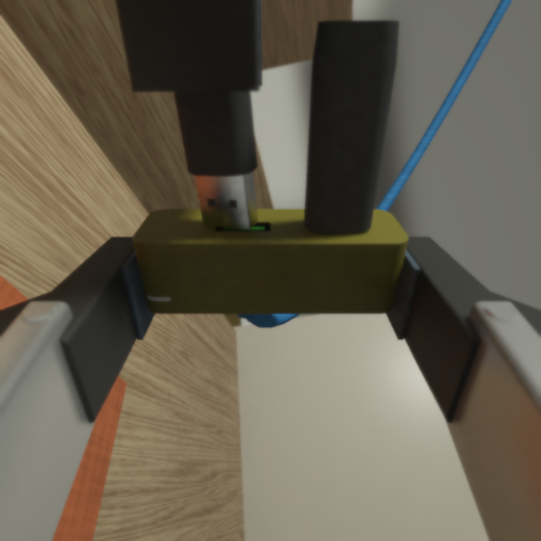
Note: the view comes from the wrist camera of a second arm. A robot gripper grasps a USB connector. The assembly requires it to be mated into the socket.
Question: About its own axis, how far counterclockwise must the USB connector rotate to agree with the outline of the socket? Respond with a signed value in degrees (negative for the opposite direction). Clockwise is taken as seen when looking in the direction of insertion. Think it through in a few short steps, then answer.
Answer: Across its tip, its midline runs from [207, 222] to [254, 226]
Matched to the socket, that would run from [204, 226] to [256, 222]
So it's rolled about 22° clockwise
=> 22
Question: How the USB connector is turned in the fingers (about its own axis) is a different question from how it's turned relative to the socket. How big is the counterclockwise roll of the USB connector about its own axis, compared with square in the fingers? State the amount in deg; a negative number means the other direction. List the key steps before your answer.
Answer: Across its tip, its midline runs from [207, 222] to [254, 226]
Square in the fingers, that would run from [204, 226] to [256, 222]
So it's rolled about 22° clockwise
=> -22
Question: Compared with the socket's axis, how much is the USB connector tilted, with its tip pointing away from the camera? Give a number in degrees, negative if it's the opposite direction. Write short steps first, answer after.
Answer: Tip at [230, 224]
20 mm back along its center line: [217, 131]
If it were straight, that would be at [224, 131]
The difference has a component of 1.1 px away from the camera
At about 0.96 px/mm, that's 1.1 / 0.96 = 1.1 mm
Its rear end leans asin(1.1 / 20) = 3° that way, so its tip points towards the camera
=> -3
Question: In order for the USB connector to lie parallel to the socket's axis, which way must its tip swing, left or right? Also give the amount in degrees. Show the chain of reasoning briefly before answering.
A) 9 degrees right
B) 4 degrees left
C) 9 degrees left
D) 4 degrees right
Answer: Tip at [230, 224]
20 mm back along its center line: [217, 131]
If it were straight, that would be at [224, 131]
The difference has a component of 7.5 px left
At about 5.03 px/mm, that's 7.5 / 5.03 = 1.5 mm
Its rear end leans asin(1.5 / 20) = 4° that way, so its tip points right
=> B
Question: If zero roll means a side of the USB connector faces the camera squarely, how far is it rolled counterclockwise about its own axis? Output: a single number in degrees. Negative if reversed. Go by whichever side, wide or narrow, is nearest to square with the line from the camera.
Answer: -31
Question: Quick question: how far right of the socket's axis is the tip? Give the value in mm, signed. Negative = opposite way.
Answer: -2.9
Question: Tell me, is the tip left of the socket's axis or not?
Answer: yes
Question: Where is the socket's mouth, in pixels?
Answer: [243, 226]
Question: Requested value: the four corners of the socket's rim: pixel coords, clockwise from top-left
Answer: [217, 222], [270, 222], [270, 231], [214, 231]
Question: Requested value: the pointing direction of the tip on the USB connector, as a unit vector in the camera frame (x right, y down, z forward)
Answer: [0.08, 0.88, 0.47]
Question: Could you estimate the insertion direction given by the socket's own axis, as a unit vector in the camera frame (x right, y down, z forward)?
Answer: [0.00, 0.85, 0.52]
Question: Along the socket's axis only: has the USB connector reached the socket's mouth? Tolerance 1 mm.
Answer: yes
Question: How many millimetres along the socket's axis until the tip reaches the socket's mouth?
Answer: 0.7 mm
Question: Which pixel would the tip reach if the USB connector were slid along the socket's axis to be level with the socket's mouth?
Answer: [230, 227]
